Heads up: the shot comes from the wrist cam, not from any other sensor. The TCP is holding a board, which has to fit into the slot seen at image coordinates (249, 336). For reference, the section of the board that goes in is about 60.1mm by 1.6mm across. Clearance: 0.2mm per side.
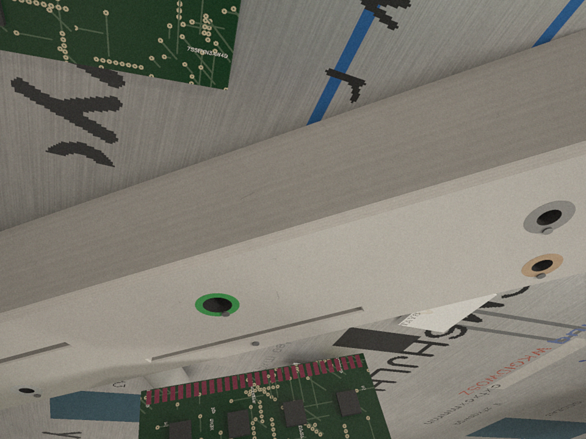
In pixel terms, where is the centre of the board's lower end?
[256, 372]
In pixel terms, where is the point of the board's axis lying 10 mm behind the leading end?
[261, 409]
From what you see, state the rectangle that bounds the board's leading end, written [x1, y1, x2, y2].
[144, 353, 359, 392]
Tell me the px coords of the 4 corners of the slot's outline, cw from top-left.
[148, 359], [358, 308], [360, 311], [153, 361]
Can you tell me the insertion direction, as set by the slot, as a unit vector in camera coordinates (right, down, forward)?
[-0.07, -0.74, 0.67]
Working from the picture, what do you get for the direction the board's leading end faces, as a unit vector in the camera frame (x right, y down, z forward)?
[-0.19, -0.70, 0.69]
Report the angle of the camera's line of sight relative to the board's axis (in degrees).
65.1 degrees
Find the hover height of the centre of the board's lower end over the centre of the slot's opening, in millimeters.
5.4 mm
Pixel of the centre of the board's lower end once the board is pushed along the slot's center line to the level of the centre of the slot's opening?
[256, 353]
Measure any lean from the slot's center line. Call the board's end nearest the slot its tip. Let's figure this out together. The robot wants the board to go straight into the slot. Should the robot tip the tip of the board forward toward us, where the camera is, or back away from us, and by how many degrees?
Forward toward us, 2.8 degrees.
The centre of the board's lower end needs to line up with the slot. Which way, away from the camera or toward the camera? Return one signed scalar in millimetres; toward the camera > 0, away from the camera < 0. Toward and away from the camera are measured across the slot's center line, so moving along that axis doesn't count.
10.0
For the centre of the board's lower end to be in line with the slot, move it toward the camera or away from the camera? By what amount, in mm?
toward, 10.0 mm
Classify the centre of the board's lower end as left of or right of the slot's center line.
right
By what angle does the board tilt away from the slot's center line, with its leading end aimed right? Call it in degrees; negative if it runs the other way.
-6.4
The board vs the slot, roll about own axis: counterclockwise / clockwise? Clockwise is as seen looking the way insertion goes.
clockwise
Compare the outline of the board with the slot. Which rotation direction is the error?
Clockwise
